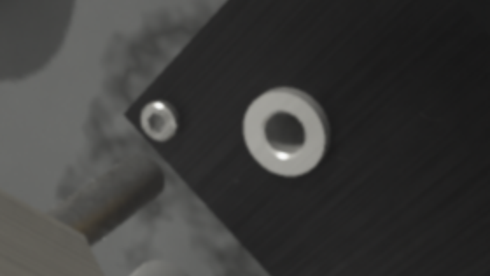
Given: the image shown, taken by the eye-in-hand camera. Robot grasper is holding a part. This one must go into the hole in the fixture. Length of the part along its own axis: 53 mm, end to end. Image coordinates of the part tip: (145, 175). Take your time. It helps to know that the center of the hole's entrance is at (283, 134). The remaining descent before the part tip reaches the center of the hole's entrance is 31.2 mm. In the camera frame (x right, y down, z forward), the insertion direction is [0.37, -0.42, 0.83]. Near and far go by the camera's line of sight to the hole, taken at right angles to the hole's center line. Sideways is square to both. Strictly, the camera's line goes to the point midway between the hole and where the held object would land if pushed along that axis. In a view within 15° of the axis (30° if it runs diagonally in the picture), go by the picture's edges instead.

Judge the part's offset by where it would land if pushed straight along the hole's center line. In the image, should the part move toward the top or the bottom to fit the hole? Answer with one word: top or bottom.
bottom
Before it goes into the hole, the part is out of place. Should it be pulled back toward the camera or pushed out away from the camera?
Pulled back
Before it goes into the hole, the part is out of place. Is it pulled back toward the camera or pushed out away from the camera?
Pushed out
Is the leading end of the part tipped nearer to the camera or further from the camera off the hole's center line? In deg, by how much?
0°
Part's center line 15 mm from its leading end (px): (86, 217)
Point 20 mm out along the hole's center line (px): (229, 179)
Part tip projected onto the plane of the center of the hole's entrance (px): (241, 106)
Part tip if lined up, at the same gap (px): (194, 208)
